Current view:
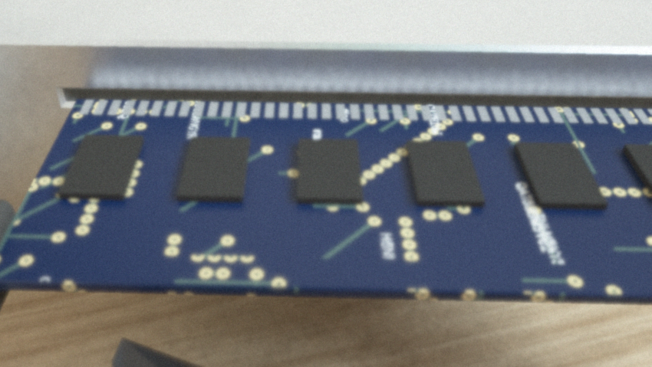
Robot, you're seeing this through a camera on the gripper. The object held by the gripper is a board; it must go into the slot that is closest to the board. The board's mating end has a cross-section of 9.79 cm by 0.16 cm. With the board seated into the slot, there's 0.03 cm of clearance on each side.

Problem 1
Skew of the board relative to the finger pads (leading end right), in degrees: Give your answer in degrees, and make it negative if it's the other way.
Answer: 0
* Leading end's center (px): [415, 108]
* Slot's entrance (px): [397, 103]
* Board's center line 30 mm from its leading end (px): [453, 267]
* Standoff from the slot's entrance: 2 mm
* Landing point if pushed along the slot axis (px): [414, 102]
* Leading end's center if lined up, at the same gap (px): [398, 109]
